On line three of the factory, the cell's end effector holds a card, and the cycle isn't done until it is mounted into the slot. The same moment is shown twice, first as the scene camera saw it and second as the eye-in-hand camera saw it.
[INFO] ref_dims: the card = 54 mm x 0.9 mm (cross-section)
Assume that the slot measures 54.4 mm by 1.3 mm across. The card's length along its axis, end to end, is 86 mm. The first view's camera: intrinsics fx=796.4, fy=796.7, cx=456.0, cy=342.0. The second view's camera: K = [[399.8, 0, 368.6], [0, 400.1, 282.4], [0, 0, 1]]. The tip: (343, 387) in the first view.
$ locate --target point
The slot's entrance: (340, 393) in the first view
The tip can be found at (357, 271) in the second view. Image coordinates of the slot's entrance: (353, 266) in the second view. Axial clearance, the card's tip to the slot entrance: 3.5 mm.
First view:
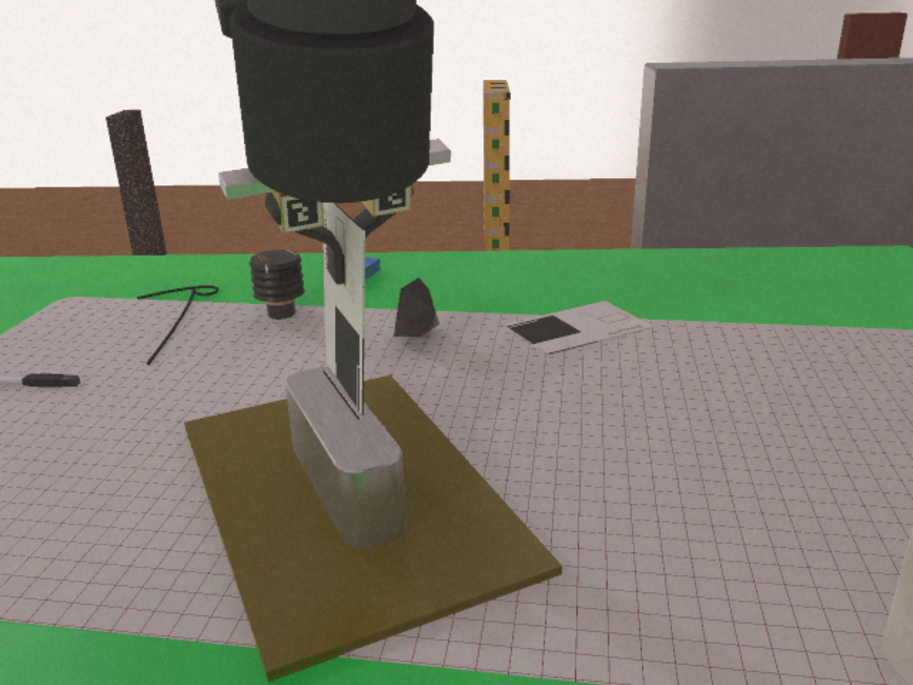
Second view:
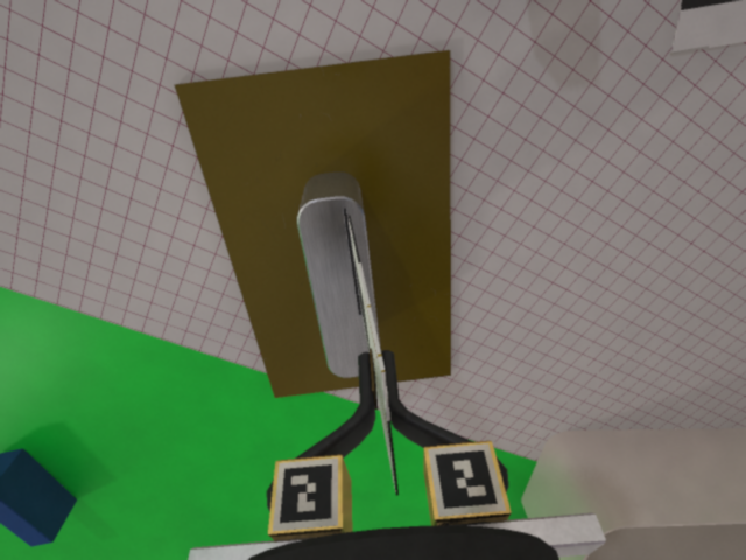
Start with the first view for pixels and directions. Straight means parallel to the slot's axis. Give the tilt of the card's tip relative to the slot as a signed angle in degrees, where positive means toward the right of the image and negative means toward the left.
-4°
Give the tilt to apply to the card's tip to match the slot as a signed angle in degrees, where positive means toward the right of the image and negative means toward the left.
+4°
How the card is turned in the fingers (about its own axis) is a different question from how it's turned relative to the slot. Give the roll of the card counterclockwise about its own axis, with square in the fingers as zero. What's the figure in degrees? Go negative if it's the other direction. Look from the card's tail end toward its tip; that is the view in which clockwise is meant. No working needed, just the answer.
0
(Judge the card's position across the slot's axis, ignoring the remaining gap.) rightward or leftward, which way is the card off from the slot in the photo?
rightward
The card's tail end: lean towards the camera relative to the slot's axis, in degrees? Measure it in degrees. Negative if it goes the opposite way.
2
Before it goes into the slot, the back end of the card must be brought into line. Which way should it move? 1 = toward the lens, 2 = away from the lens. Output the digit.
2
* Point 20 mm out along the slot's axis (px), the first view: (336, 355)
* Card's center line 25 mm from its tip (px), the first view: (343, 339)
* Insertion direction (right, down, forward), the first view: [0.02, 0.91, 0.42]
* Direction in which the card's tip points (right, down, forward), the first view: [-0.06, 0.89, 0.44]
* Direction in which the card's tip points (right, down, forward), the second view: [-0.13, -0.55, 0.83]
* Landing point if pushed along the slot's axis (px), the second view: (356, 267)
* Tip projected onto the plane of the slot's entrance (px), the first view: (344, 393)
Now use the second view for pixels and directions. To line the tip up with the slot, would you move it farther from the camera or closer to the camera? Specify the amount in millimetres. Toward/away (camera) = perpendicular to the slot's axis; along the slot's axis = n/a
1 mm closer
